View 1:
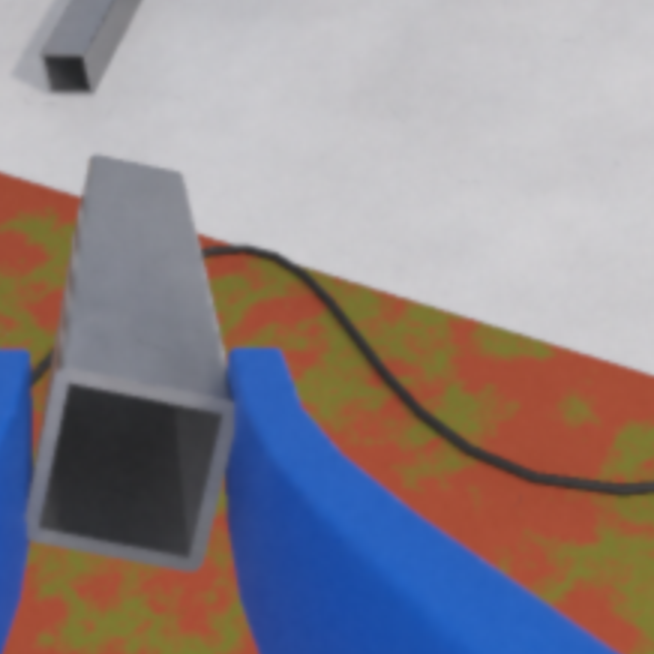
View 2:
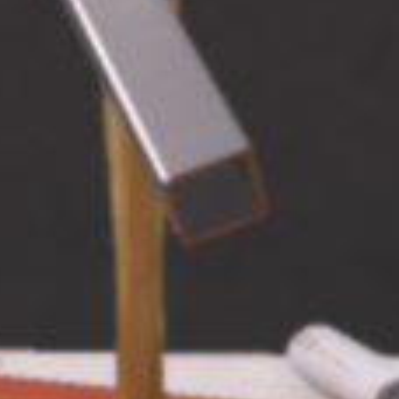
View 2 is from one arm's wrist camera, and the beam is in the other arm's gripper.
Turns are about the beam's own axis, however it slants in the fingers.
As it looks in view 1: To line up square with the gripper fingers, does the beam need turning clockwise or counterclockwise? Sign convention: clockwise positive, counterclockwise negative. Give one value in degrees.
-12
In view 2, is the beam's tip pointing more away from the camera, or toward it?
Toward
